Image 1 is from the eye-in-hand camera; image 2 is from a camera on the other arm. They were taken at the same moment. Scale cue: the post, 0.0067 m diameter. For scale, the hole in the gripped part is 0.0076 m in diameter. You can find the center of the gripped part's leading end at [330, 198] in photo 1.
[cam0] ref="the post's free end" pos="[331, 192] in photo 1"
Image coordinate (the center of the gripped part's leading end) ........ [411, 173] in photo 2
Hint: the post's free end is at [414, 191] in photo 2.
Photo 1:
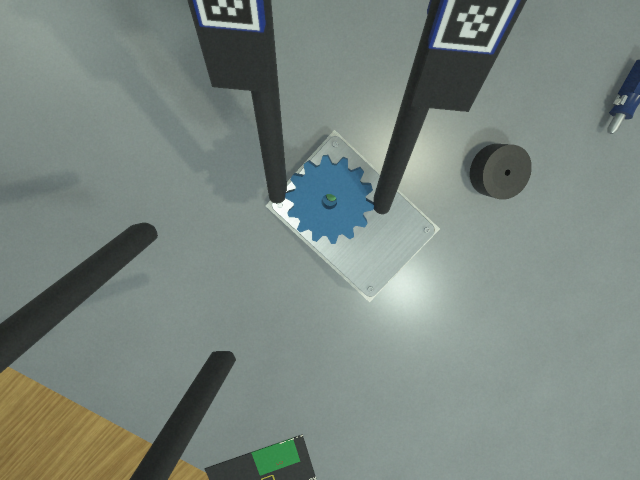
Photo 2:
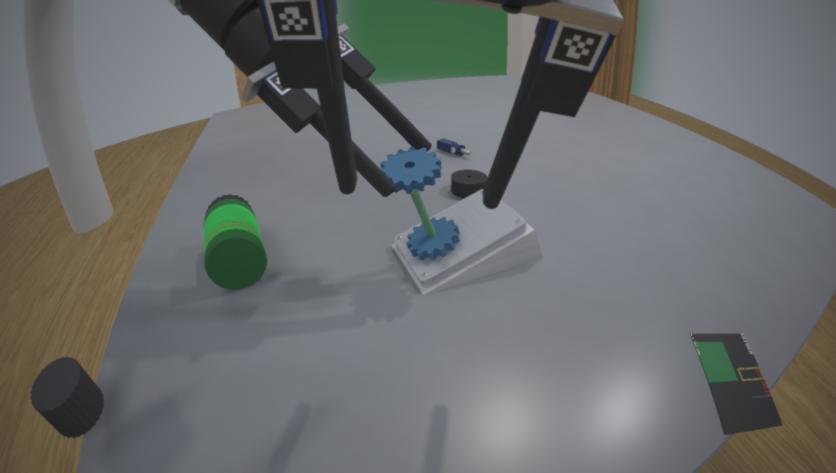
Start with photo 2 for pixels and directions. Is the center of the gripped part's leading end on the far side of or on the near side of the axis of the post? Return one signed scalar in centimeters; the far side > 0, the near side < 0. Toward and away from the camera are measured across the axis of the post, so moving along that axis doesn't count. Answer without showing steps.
-0.29
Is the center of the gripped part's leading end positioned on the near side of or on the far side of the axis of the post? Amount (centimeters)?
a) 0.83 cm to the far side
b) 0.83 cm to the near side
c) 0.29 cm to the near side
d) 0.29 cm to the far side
c
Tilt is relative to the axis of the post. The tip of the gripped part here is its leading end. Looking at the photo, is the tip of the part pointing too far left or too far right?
It's pointing too far left.
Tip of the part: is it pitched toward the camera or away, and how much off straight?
Away, 10°
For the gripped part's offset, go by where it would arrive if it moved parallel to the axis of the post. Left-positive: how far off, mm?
-2.7 mm
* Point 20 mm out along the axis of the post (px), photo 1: [331, 190]
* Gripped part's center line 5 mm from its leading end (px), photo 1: [329, 200]
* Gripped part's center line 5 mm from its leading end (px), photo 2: [410, 167]
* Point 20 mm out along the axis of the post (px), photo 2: [405, 169]
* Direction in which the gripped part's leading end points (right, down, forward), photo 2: [0.13, 0.67, 0.73]
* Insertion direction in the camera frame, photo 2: [0.33, 0.73, 0.60]
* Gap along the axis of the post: 1.66 cm
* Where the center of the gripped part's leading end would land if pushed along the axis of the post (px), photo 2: [418, 192]
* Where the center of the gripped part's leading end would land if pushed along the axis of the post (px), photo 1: [330, 199]
